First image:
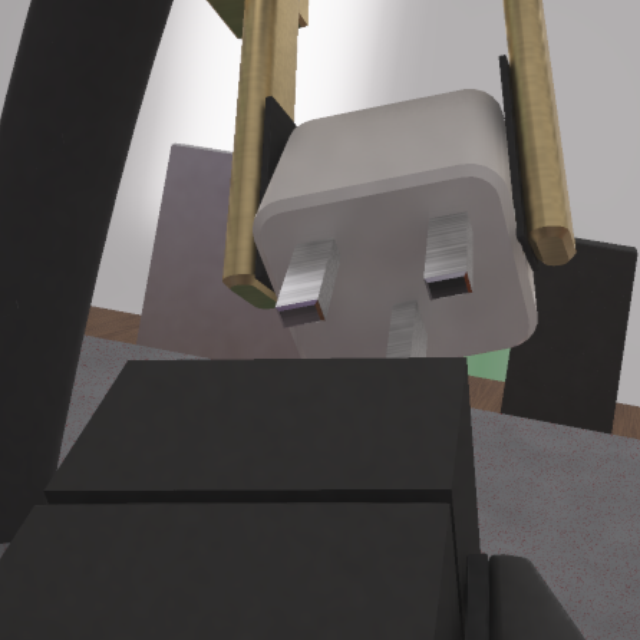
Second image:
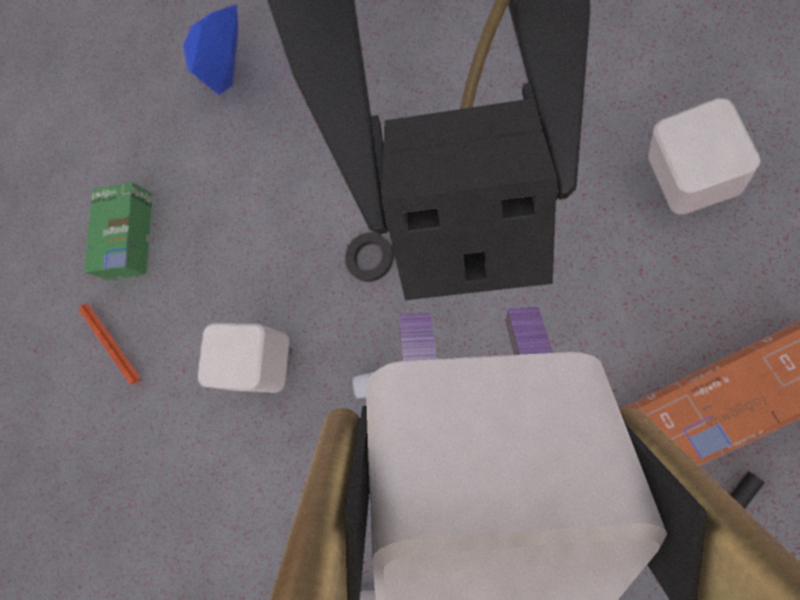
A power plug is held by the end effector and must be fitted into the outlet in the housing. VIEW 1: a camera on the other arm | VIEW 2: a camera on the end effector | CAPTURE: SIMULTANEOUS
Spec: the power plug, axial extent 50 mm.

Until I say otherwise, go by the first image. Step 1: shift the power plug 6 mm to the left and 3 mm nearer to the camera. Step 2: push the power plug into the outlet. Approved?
Not yet. Tilt the power plug's back end 4 degrees to the right, pivoting on its tip. Twist it 9 degrees anticlockwise, as seen from its back end. Then make that move, and push it straight in.
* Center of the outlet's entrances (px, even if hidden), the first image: (315, 467)
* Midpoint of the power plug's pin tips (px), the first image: (390, 352)
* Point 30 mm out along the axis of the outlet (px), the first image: (362, 311)
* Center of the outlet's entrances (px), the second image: (473, 245)
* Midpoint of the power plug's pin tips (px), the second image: (464, 345)
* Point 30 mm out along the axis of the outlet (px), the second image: (485, 343)
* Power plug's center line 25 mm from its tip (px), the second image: (483, 448)
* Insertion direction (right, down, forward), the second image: [0.00, -0.74, 0.67]
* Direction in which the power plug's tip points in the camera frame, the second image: [-0.07, -0.72, 0.69]
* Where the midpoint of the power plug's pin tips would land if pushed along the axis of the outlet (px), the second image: (456, 261)
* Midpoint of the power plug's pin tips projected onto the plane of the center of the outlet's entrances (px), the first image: (356, 494)
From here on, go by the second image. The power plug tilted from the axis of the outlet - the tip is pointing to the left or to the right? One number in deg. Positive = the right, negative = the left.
-4
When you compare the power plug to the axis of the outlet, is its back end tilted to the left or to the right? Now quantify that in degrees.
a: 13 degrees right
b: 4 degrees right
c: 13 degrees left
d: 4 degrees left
b
